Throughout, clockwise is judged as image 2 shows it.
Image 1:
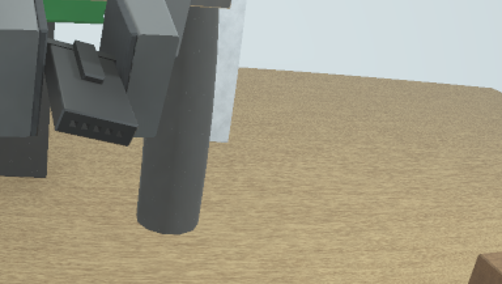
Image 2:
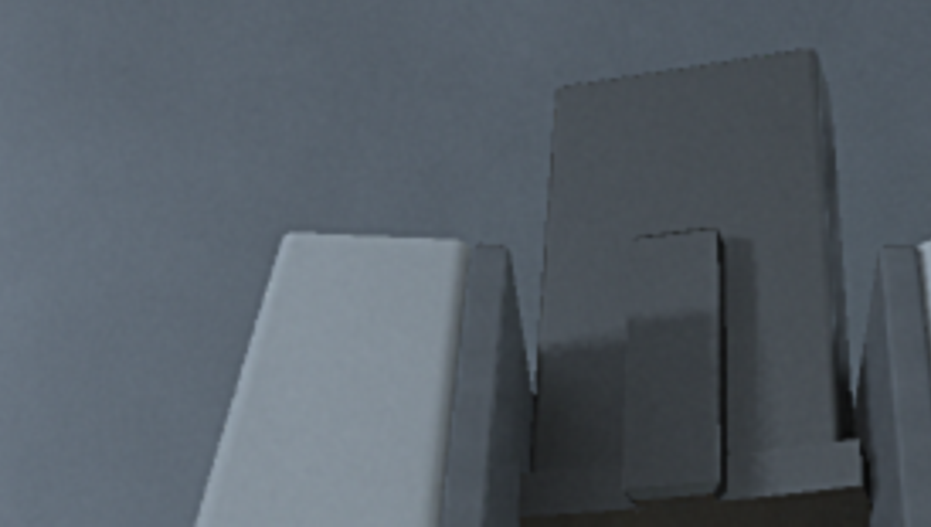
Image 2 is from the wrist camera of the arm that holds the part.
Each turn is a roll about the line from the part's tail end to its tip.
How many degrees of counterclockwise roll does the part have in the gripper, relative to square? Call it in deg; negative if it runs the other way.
14
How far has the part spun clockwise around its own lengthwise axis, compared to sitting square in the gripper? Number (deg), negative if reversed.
-14
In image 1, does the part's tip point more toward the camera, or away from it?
Toward
